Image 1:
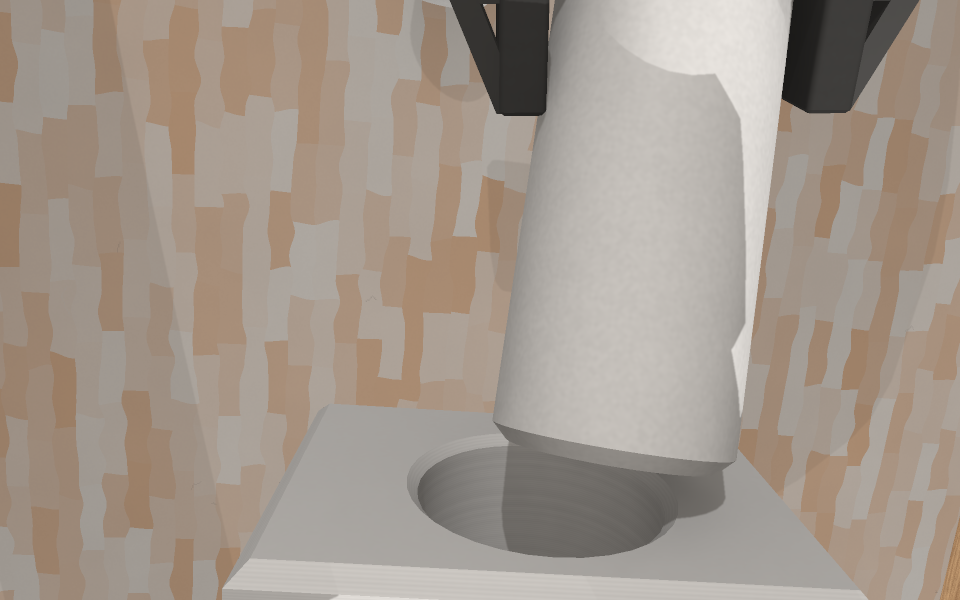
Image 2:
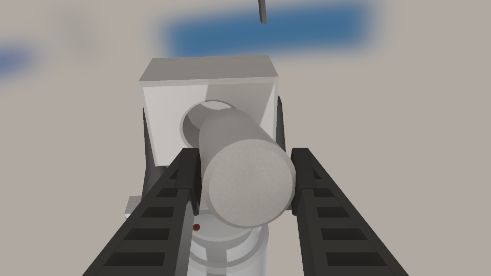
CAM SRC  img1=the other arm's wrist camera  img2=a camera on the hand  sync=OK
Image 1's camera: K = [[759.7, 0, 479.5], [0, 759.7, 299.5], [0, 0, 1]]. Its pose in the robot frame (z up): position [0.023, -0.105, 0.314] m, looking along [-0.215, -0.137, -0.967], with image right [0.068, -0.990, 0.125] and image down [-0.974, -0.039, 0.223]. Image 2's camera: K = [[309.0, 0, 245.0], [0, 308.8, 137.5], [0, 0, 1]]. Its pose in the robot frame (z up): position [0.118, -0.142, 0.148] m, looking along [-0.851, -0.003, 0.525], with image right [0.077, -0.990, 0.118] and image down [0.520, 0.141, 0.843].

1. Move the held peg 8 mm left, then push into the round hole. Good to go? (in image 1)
No. Tilt the held peg's rear end 2° left and 17° to the near side, pivoting on its leading end. Then make that move, and push it straight in.
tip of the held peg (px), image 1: [608, 454]
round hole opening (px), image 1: [540, 484]
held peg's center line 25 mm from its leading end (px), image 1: [635, 256]
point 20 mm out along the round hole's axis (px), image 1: [554, 332]
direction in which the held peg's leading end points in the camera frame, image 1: [-0.15, 0.99, -0.08]
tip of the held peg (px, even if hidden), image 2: [228, 136]
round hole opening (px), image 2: [213, 130]
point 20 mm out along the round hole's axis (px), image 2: [212, 151]
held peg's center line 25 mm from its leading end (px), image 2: [235, 151]
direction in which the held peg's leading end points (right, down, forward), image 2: [-0.16, -0.25, 0.96]
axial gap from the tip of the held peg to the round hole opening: 5 mm
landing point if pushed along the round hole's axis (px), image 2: [228, 131]
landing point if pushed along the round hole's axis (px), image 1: [604, 492]

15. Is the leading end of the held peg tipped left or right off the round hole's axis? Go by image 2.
left

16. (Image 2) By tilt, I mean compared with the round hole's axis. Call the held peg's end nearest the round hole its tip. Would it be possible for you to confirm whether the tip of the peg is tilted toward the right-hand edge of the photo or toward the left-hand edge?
It is tilted toward the left-hand edge.
